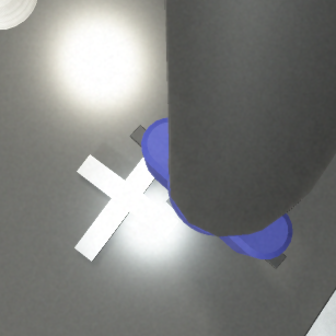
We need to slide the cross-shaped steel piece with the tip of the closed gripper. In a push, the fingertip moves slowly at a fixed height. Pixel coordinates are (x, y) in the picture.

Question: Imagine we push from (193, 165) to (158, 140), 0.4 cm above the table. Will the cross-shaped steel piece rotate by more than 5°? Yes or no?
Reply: Yes
